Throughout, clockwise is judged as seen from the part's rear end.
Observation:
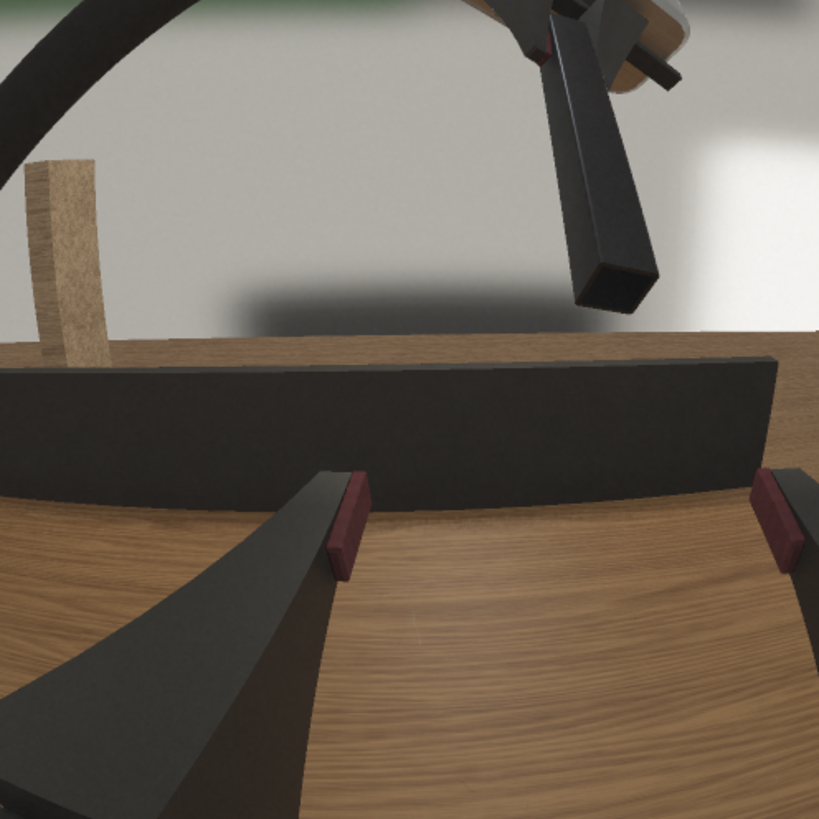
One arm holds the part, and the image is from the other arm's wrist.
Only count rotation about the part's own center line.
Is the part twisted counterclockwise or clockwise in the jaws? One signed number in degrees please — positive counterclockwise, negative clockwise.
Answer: -18
